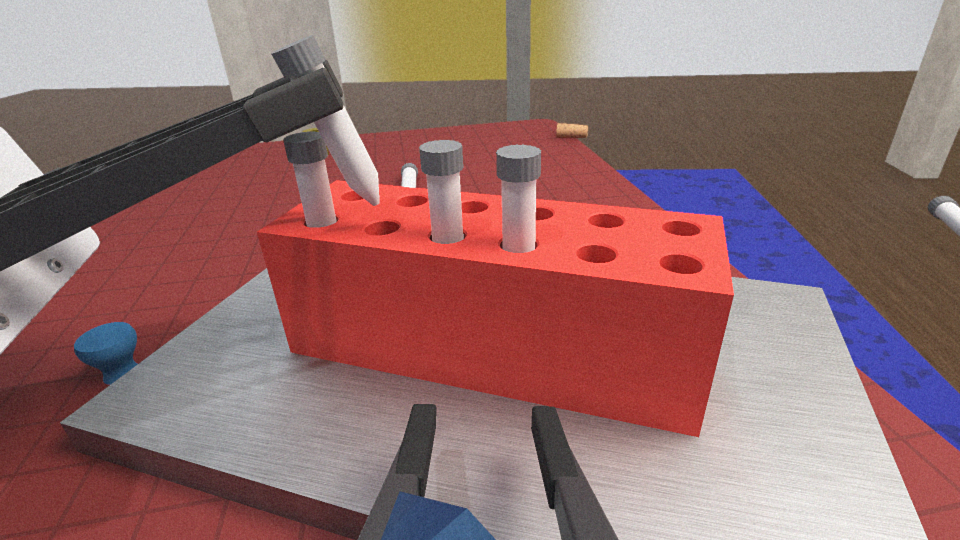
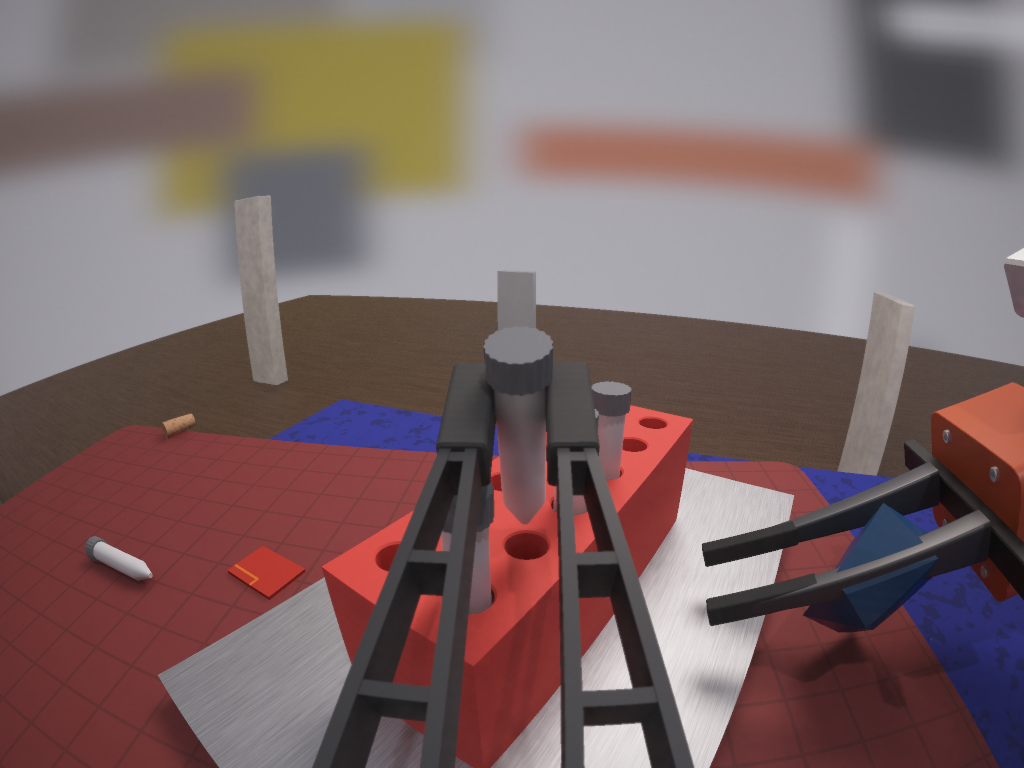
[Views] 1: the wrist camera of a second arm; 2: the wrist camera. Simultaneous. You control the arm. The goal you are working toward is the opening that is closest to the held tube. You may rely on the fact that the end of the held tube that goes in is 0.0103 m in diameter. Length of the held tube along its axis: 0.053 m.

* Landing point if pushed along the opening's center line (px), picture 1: (379, 226)
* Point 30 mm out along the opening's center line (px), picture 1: (369, 140)
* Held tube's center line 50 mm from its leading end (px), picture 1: (297, 54)
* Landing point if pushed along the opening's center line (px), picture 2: (524, 546)
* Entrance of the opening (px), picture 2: (526, 544)
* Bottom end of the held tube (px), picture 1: (376, 204)
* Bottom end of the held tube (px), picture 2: (524, 520)

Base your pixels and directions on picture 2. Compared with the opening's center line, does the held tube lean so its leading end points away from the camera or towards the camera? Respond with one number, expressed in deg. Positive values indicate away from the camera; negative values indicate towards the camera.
18

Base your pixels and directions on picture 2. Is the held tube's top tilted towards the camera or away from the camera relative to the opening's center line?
Towards
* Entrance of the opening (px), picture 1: (381, 226)
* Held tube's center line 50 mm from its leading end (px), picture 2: (518, 357)

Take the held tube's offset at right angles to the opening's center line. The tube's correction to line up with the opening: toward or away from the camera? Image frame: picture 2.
Away

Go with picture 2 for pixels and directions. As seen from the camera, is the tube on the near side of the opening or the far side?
near
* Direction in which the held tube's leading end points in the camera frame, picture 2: [0.04, 0.80, 0.60]
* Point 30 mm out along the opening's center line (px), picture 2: (527, 443)
